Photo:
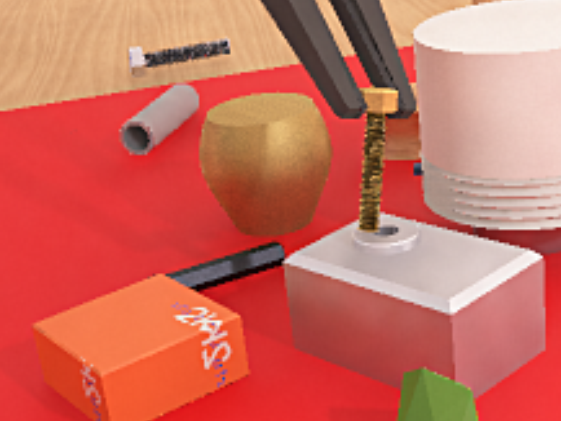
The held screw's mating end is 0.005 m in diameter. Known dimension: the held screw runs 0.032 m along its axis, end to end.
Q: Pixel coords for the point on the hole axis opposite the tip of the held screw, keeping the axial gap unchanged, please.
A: [385, 225]
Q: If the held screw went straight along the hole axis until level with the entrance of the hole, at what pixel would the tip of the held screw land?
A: [368, 235]
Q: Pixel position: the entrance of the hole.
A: [386, 230]
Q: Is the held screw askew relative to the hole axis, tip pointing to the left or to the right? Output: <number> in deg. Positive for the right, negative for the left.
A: -9.1
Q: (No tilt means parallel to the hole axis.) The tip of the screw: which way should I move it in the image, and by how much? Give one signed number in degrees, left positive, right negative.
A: -9.1°
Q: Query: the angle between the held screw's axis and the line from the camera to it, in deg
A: 77.4°
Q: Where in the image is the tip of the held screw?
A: [368, 229]
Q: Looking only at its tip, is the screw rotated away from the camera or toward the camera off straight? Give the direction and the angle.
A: Toward the camera, 10.4°
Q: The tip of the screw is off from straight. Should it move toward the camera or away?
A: away
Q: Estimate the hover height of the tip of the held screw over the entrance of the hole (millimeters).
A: 1.3 mm
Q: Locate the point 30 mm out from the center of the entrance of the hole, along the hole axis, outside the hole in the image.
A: [375, 106]
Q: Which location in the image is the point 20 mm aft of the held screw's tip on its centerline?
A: [374, 143]
